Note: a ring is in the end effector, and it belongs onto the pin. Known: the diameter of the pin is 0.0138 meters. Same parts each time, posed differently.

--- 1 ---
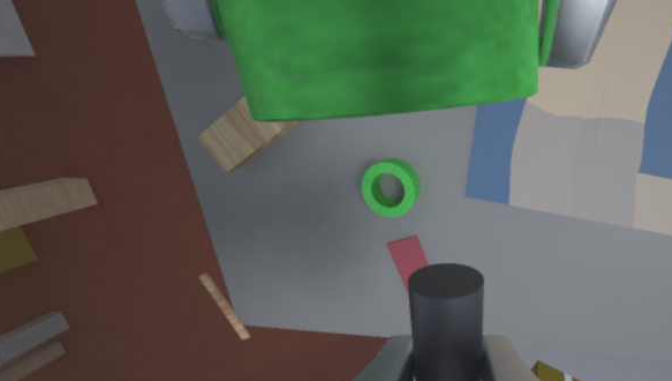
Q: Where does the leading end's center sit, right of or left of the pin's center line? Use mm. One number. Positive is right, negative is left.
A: -5.6

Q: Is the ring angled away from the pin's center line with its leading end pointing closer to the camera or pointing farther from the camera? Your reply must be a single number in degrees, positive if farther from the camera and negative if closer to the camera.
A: -1

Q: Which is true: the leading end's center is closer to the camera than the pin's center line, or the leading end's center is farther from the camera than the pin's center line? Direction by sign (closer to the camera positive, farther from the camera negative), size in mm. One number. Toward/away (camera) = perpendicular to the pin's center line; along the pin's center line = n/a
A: 7.3

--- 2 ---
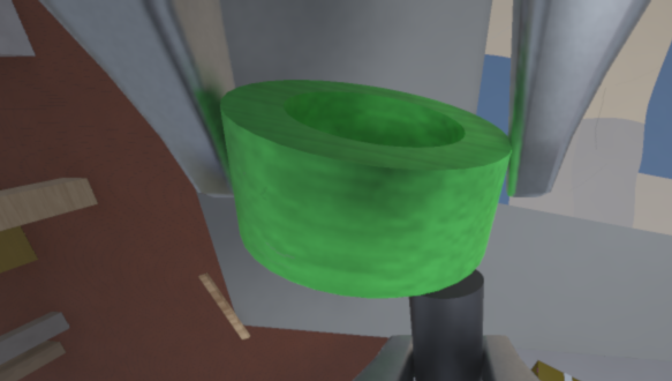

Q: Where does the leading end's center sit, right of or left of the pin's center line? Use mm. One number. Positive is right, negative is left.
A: -11.4

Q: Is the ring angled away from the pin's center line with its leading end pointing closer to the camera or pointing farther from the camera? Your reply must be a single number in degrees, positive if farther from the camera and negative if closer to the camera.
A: 9

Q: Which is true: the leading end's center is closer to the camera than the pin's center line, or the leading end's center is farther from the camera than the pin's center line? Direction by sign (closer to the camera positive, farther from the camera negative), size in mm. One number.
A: 5.1

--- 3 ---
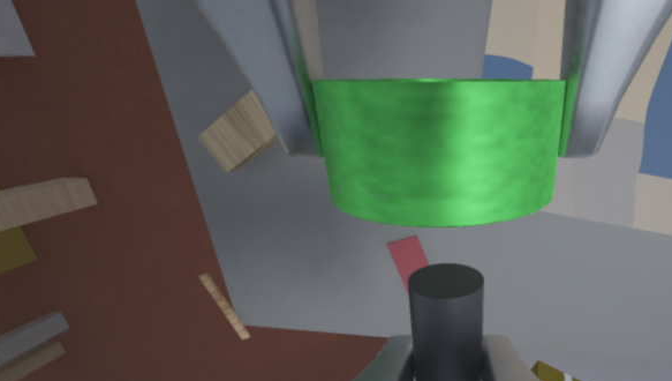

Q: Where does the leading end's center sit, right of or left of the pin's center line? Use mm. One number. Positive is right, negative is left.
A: 0.0

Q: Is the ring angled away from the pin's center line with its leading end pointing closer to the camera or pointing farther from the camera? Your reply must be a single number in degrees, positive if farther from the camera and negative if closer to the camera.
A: 0

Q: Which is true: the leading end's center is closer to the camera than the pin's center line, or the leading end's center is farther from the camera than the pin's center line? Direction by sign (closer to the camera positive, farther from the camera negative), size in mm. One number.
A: 0.0

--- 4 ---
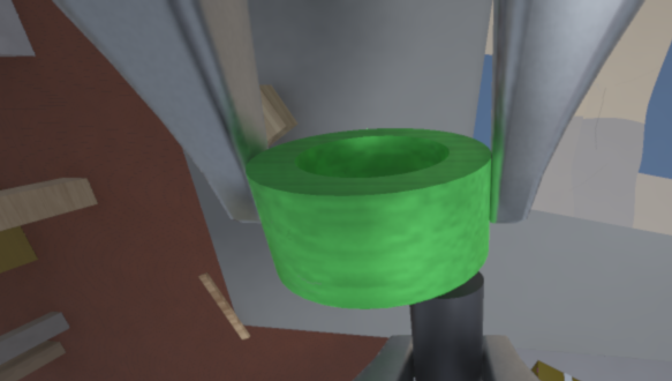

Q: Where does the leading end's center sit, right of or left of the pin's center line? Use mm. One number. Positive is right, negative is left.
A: -10.0

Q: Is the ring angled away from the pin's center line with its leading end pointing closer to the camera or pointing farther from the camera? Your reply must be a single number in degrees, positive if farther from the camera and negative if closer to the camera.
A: 5

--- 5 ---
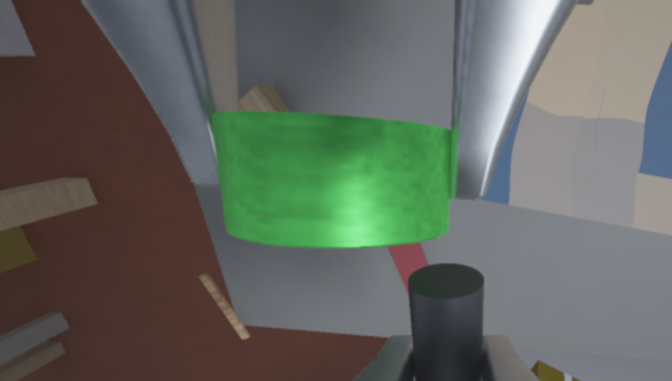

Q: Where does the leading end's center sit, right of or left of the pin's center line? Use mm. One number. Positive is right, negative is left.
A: -16.4

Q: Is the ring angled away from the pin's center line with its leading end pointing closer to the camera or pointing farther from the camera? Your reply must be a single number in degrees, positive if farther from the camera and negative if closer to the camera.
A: -10

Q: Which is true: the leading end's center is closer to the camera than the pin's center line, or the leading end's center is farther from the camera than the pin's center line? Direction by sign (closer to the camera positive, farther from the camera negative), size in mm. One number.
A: -3.3

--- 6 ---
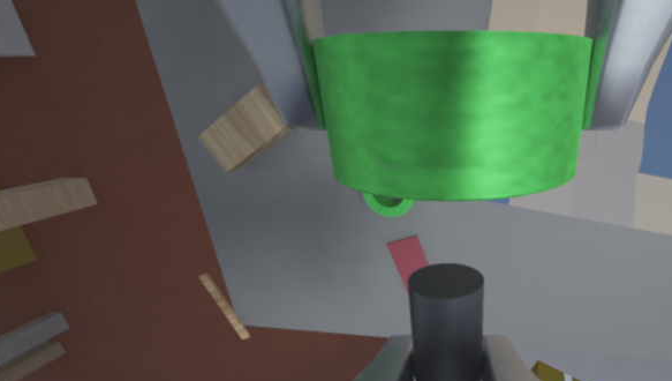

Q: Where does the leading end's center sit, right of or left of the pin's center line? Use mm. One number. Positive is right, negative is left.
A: 1.9

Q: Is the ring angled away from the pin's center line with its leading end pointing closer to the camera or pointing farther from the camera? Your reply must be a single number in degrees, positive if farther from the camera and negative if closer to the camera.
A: 0

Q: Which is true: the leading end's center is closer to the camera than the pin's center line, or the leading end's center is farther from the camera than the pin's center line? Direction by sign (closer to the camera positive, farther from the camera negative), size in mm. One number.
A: 3.3

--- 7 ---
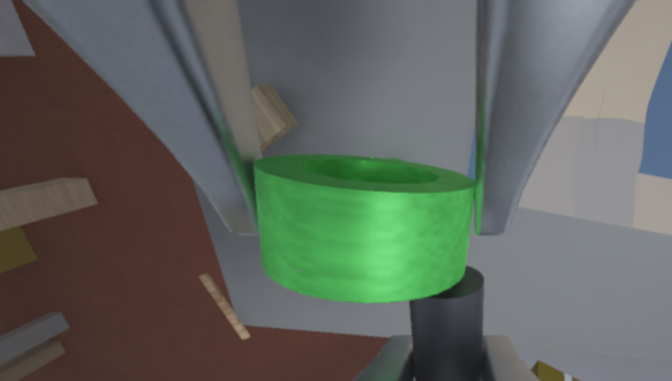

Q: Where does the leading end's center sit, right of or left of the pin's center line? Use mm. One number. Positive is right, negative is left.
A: -13.4

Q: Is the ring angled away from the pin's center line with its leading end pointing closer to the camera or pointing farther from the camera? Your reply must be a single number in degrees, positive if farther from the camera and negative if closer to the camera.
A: -4

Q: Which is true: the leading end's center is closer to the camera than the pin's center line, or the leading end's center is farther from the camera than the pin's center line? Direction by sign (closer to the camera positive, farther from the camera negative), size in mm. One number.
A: -4.1

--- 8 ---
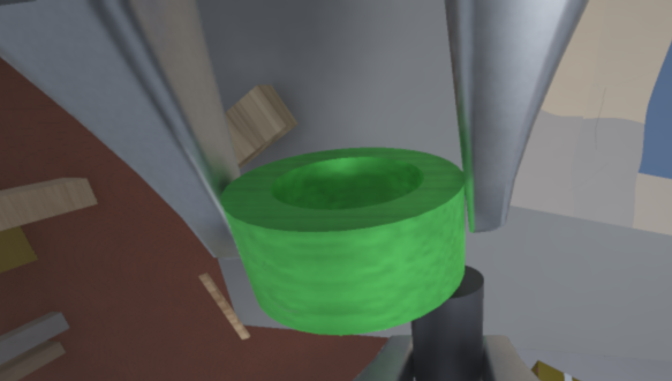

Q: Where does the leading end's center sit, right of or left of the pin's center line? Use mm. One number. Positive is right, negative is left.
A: -14.0

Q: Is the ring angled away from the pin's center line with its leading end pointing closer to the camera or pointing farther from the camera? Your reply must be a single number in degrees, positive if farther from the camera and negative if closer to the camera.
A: 6
